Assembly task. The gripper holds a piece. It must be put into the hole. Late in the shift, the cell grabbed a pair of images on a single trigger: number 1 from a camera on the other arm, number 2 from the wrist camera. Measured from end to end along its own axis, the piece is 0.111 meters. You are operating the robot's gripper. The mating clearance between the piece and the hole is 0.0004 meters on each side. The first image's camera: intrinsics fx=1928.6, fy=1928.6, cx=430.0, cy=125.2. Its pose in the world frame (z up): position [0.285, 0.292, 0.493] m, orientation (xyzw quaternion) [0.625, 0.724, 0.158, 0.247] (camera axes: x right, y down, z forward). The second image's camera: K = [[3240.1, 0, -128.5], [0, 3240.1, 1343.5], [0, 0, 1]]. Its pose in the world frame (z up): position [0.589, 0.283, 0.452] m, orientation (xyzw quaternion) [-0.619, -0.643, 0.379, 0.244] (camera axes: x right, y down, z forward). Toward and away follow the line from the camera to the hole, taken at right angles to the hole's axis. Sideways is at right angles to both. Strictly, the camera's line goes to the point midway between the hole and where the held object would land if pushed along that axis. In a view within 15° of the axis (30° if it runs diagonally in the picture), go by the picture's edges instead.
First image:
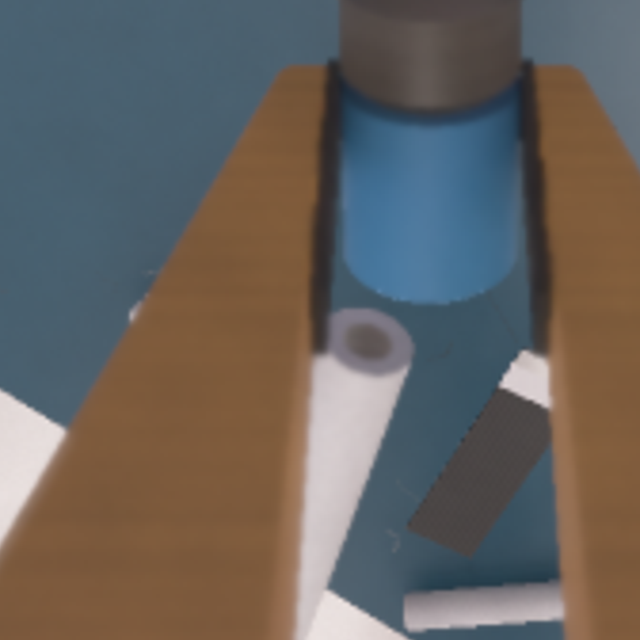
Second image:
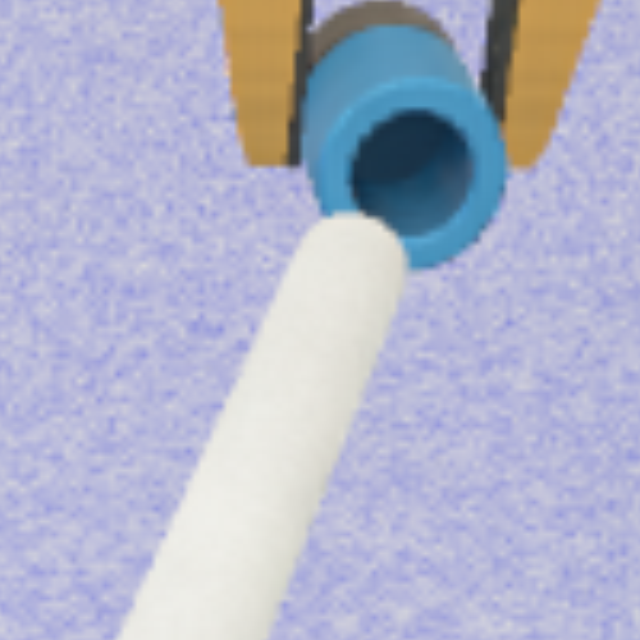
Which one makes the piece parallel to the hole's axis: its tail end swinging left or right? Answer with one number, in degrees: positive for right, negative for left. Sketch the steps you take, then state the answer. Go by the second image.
Tip at (350, 269)
30 mm back along its center line: (258, 486)
If it were straight, that would be at (406, 428)
The difference has a component of 160.2 px left
At about 18.21 px/mm, that's 160.2 / 18.21 = 8.8 mm
Its tail end leans asin(8.8 / 30) = 17° that way, so its tip points right
Answer: 17
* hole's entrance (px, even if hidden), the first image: (430, 256)
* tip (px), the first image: (367, 341)
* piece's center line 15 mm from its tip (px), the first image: (323, 468)
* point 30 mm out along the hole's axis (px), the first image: (430, 562)
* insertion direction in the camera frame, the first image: [0.00, -0.86, -0.51]
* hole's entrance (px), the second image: (412, 177)
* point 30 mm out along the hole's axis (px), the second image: (474, 318)
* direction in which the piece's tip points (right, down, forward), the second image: [0.28, -0.65, 0.71]
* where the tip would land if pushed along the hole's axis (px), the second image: (334, 225)
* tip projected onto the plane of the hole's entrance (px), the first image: (365, 233)
